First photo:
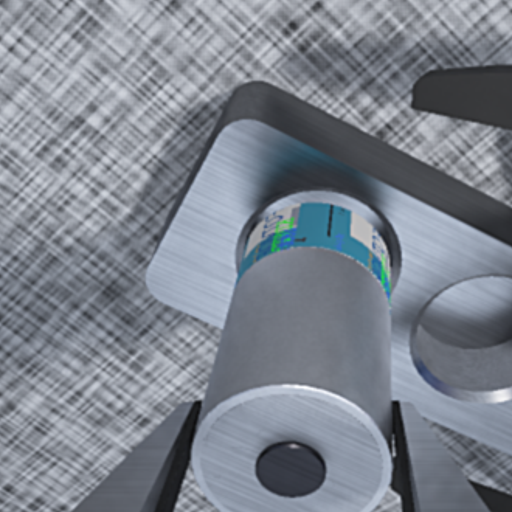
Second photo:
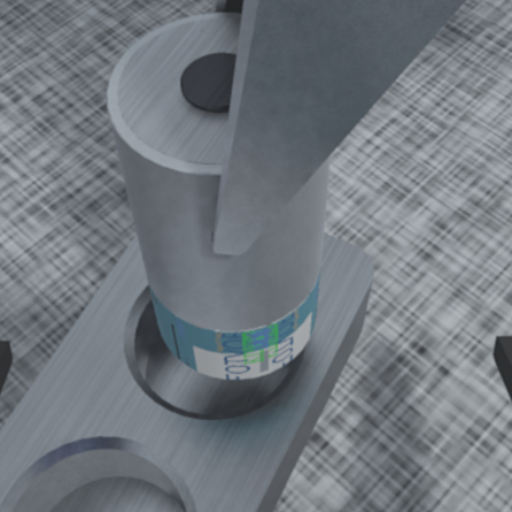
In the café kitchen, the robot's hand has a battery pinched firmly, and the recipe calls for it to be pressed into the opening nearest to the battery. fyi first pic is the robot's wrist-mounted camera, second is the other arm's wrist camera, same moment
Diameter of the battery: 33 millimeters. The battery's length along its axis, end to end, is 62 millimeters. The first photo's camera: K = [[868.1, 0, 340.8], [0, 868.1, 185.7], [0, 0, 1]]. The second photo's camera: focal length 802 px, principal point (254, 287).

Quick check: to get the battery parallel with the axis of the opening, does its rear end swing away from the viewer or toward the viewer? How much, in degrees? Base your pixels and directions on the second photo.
Toward, 2°

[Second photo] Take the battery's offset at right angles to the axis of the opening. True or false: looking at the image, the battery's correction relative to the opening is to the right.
False
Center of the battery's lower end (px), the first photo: (316, 266)
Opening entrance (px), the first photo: (318, 261)
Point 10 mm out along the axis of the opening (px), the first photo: (317, 284)
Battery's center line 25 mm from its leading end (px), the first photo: (307, 333)
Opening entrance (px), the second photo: (214, 333)
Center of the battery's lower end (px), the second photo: (236, 308)
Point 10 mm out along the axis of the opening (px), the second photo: (211, 311)
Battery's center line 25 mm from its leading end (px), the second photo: (231, 236)
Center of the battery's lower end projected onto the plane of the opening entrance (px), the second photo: (238, 332)
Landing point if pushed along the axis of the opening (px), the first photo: (317, 242)

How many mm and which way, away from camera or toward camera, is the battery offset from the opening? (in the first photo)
5.2 mm toward the camera.

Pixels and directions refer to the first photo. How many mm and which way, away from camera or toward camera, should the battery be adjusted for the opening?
5.2 mm away from the camera.

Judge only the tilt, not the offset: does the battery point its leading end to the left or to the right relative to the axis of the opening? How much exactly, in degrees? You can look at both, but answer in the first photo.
Right, 2°

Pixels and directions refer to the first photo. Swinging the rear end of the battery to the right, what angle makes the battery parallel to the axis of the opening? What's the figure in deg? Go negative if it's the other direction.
2
